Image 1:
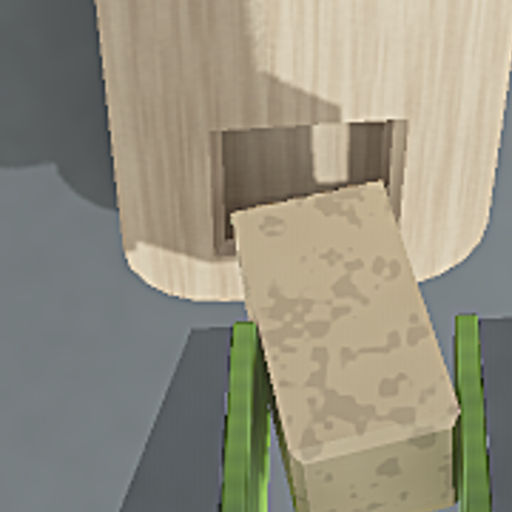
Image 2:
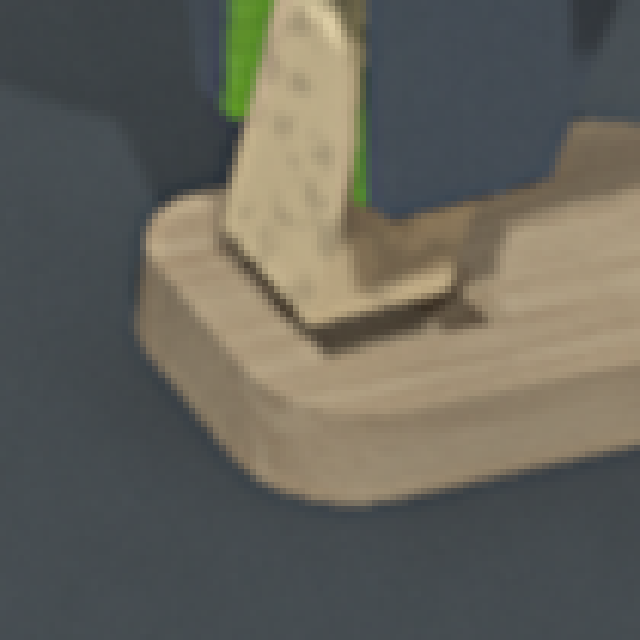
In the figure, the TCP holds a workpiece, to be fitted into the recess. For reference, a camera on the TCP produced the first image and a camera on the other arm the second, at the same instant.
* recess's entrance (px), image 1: x=308, y=190
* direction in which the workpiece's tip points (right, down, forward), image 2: [-0.04, 0.73, 0.68]
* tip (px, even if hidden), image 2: x=331, y=264
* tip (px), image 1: x=310, y=238
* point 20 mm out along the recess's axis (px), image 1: x=329, y=364

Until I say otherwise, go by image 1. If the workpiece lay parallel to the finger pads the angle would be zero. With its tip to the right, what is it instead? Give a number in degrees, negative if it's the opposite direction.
-13.5
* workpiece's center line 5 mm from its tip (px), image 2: x=344, y=221

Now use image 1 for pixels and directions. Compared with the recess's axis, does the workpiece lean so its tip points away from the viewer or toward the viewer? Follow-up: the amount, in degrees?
0.6 deg away

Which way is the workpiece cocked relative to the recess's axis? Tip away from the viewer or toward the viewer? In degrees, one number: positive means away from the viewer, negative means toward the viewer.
0.6

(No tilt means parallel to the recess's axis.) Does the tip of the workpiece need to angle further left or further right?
Further right

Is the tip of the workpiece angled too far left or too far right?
Too far left

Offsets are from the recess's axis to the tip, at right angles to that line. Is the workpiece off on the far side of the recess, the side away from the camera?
Yes

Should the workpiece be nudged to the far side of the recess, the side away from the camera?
No
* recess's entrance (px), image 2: x=367, y=282
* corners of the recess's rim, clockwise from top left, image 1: x=221, y=139, x=395, y=128, x=387, y=237, x=226, y=249
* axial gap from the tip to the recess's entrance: 2.7 mm
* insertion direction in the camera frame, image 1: [-0.14, -0.70, 0.70]
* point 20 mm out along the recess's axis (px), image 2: x=400, y=89
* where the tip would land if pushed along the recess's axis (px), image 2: x=327, y=290
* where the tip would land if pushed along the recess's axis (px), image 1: x=307, y=216
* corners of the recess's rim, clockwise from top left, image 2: x=243, y=250, x=401, y=219, x=495, y=314, x=331, y=348
